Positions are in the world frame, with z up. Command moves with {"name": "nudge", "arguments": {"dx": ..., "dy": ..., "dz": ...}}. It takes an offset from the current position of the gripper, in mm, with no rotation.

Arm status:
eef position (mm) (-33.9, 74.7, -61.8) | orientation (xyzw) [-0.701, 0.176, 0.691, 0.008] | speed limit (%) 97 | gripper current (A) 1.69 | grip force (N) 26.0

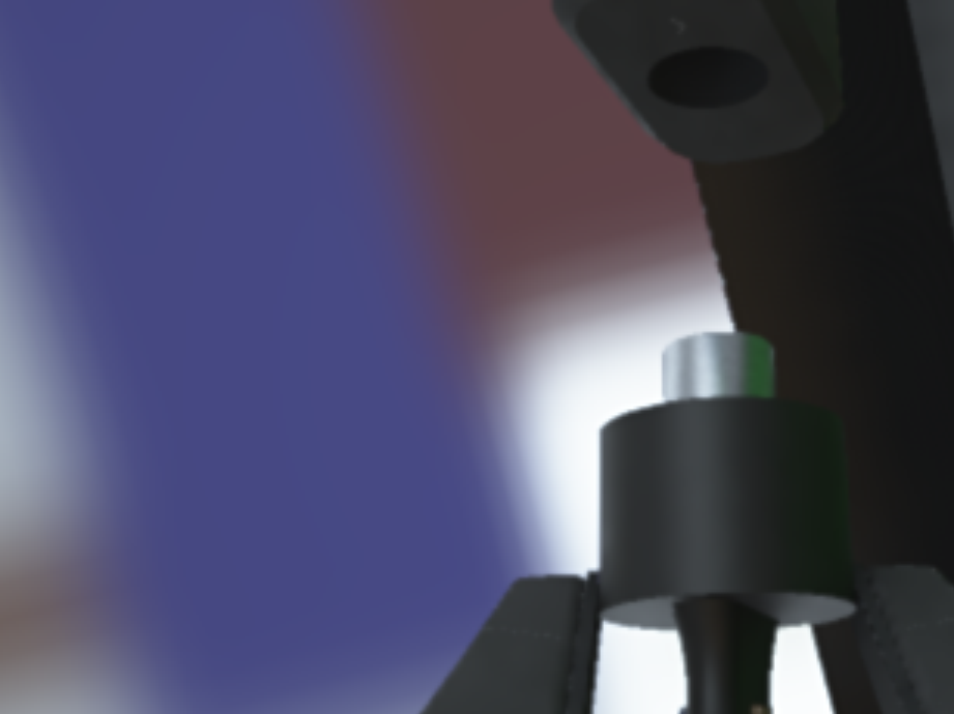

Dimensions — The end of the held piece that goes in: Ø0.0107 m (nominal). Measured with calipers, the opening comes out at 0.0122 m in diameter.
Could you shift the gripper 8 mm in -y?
{"name": "nudge", "arguments": {"dx": 0.0, "dy": -8.0, "dz": 0.0}}
